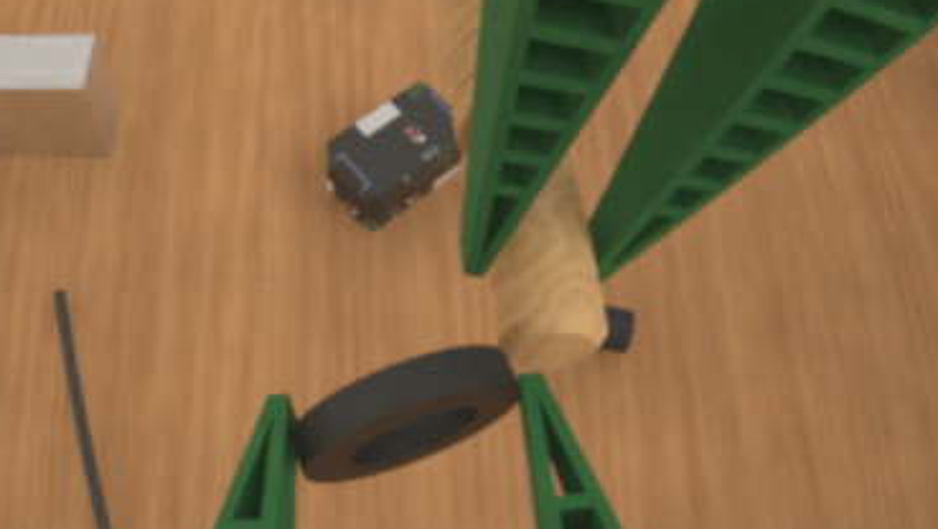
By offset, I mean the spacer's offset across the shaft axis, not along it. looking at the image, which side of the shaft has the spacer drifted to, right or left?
left
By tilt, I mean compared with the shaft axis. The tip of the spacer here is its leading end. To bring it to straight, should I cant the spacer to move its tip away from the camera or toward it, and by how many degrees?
Tip away from the camera, 8°
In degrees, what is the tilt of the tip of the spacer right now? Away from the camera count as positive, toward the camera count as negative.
-8°
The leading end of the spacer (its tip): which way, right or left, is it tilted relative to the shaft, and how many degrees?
Left, 17°
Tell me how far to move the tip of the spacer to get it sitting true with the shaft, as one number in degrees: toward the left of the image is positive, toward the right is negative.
-17°
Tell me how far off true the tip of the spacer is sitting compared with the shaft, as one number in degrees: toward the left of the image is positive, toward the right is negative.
17°
